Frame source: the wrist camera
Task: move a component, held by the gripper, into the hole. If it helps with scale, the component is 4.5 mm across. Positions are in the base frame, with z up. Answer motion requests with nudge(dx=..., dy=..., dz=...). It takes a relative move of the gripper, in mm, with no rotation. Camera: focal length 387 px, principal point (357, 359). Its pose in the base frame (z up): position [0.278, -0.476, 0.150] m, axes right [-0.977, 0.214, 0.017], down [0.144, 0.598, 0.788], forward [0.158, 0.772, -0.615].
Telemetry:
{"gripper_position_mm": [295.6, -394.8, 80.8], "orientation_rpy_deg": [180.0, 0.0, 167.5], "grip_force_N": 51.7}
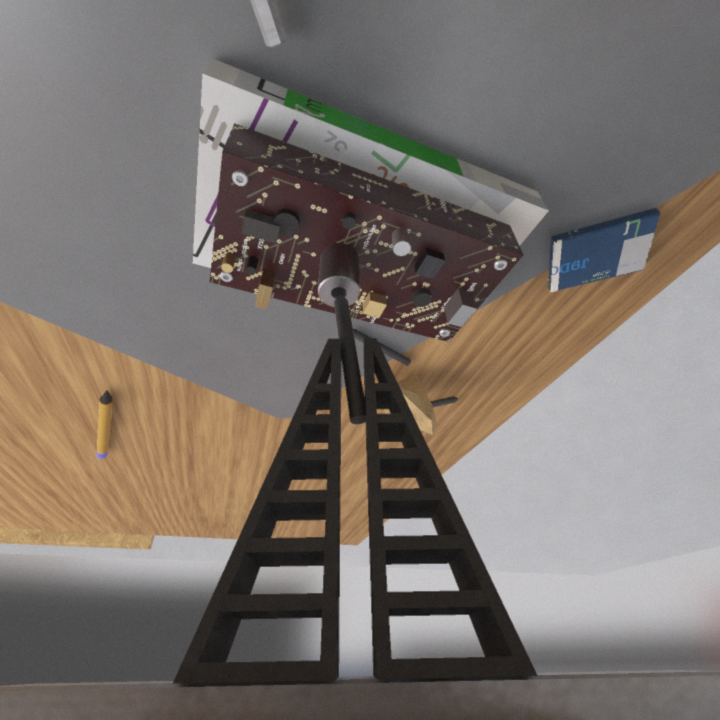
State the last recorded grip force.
51.7 N

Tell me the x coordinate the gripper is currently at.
295.6

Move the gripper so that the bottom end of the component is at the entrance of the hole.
nudge(dx=0.3, dy=-0.5, dz=-1.1)
